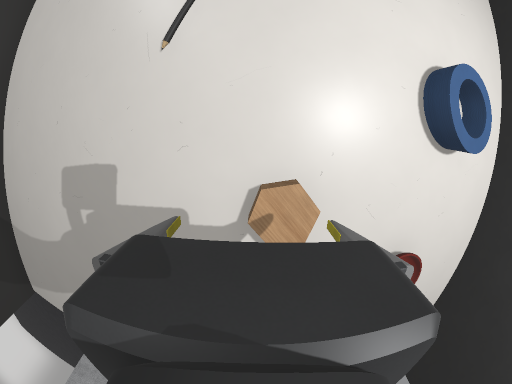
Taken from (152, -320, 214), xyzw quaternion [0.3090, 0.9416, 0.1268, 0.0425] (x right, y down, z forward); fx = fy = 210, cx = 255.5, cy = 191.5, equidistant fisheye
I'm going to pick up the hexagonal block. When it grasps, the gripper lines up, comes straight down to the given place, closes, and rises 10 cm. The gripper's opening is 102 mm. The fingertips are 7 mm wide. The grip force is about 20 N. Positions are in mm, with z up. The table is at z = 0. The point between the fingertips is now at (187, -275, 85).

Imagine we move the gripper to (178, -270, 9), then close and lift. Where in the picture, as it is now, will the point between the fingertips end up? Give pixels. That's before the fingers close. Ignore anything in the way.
(265, 191)

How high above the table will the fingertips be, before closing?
9 mm

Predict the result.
It slips out as the fingers close.
